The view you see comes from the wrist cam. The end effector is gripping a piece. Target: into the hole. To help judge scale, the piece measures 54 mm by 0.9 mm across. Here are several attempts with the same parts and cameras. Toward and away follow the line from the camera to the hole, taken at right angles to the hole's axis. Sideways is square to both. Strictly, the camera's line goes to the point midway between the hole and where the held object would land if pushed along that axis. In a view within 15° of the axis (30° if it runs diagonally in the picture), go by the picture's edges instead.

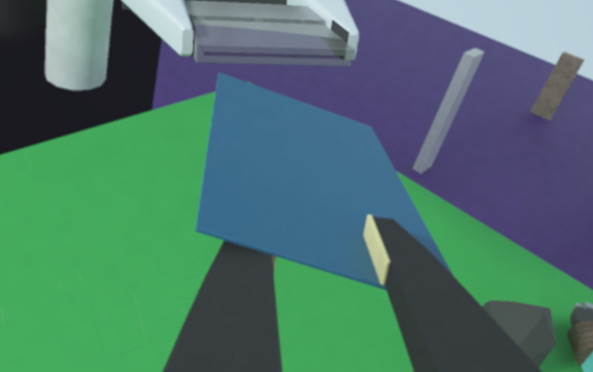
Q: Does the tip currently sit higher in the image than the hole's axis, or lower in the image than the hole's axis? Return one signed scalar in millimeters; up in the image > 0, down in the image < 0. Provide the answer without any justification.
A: -5.7
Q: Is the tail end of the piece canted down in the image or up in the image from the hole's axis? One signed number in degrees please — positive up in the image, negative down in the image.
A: 2
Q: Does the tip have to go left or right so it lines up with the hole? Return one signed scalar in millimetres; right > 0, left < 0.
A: 0.5
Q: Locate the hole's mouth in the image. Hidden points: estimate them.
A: x=276, y=55
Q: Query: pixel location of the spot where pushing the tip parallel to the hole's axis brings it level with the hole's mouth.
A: x=275, y=70

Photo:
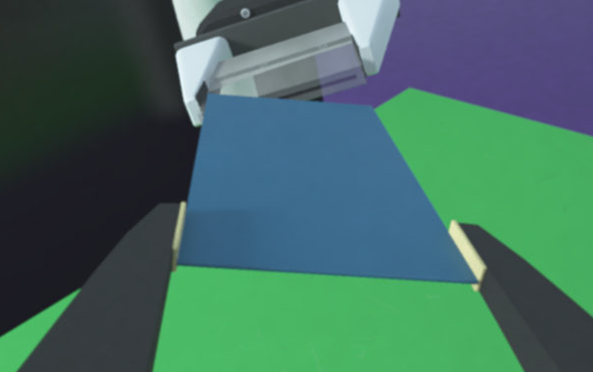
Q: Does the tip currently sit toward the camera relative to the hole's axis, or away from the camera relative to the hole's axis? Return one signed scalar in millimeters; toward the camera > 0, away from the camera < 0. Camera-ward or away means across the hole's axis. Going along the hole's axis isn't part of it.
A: 3.3
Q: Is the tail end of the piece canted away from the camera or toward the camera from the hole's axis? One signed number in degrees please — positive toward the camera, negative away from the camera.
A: -1
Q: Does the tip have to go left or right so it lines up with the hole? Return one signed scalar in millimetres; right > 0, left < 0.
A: -3.5
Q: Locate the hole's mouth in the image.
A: x=279, y=99
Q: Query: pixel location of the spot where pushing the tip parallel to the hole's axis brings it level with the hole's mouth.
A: x=290, y=90

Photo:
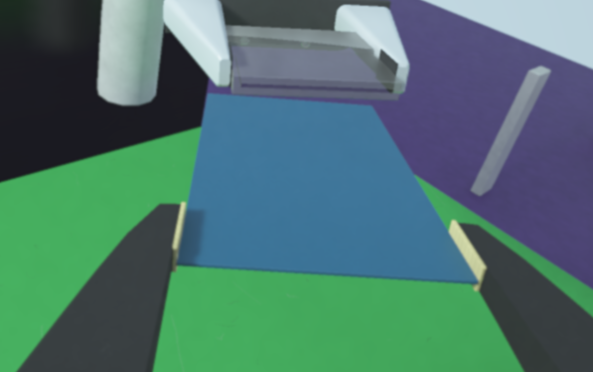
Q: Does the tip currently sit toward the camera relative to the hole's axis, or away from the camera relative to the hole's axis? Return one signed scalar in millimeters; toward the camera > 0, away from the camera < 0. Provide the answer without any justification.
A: 6.1
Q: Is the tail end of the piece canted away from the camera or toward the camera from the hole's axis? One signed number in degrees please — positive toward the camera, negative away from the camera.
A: 3
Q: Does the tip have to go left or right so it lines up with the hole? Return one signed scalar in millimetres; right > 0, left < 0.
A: 10.4
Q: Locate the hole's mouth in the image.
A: x=318, y=88
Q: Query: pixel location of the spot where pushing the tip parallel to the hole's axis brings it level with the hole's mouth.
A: x=284, y=87

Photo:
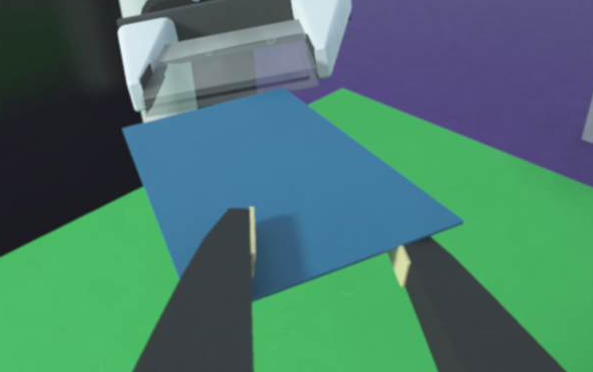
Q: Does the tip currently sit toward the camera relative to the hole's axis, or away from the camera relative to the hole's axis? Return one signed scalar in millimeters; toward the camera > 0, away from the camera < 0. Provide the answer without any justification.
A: -2.7
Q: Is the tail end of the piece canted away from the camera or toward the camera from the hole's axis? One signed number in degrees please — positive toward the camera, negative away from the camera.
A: 4
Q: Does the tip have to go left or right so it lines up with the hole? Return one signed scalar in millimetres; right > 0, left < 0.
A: 6.9
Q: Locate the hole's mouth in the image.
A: x=229, y=92
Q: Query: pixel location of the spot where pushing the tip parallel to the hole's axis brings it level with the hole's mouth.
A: x=208, y=97

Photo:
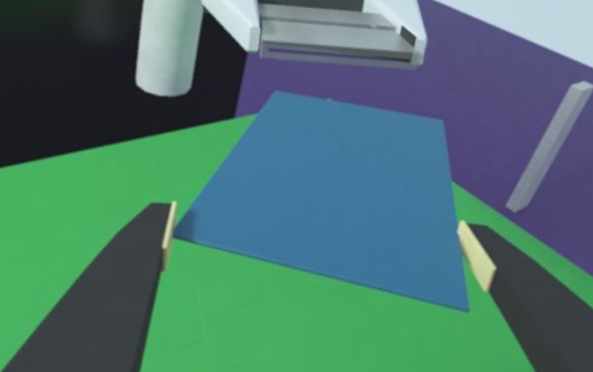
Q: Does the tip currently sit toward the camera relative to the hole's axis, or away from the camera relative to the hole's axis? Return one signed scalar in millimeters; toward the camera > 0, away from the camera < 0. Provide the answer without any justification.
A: -5.4
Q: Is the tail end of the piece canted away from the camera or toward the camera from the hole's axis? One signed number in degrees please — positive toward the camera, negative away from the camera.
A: 9
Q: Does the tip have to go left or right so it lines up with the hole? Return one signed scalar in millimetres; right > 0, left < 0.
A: 3.8
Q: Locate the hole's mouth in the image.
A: x=339, y=55
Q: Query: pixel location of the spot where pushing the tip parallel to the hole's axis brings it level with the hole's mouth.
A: x=337, y=72

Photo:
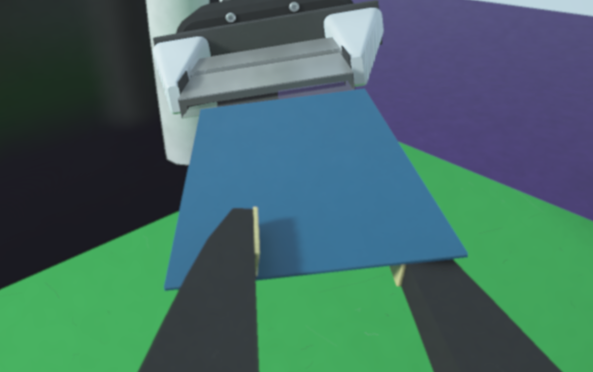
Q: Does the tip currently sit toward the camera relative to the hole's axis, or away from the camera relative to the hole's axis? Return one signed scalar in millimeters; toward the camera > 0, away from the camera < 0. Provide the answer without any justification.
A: 0.3
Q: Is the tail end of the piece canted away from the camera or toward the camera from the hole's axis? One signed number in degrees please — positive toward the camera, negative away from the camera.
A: -5
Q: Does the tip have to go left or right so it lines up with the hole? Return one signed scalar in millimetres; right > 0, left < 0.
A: -5.4
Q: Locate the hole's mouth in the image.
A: x=265, y=96
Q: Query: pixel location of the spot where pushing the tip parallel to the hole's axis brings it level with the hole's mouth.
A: x=281, y=94

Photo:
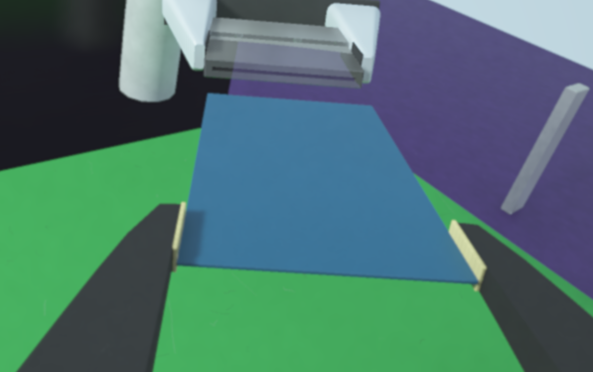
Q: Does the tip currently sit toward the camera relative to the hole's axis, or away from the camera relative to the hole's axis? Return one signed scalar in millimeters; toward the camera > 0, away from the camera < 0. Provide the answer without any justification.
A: 0.0
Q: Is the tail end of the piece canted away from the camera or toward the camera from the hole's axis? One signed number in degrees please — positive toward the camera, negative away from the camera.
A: 0
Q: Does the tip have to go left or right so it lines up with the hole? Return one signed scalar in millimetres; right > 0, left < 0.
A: 0.0
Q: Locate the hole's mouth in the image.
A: x=284, y=74
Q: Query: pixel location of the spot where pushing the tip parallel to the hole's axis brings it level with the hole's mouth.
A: x=284, y=74

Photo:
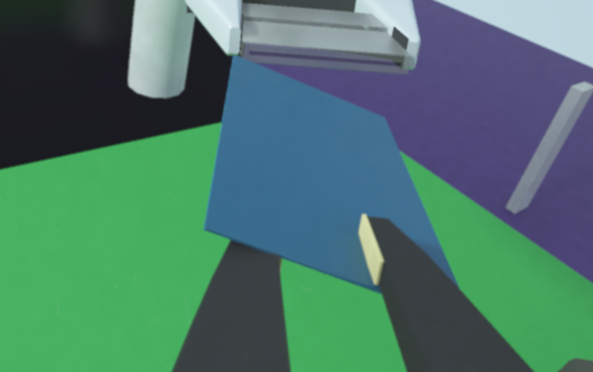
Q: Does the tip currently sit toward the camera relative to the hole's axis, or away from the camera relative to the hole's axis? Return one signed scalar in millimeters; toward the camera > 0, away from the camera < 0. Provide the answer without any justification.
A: -0.6
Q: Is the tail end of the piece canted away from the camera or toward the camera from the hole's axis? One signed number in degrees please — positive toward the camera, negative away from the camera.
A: -3
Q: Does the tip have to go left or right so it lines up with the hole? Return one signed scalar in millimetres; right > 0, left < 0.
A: 8.5
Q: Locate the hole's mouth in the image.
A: x=326, y=58
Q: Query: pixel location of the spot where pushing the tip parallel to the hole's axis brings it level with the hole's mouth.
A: x=304, y=69
